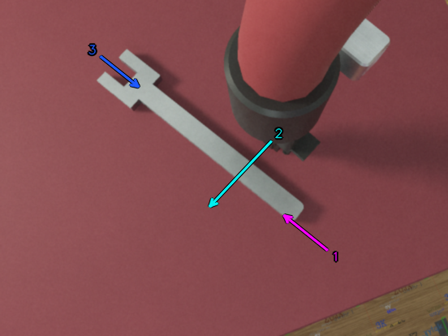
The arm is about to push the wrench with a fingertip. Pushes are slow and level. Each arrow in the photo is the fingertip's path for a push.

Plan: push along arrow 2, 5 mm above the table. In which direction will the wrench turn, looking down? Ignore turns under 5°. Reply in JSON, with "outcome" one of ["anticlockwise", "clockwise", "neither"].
{"outcome": "clockwise"}
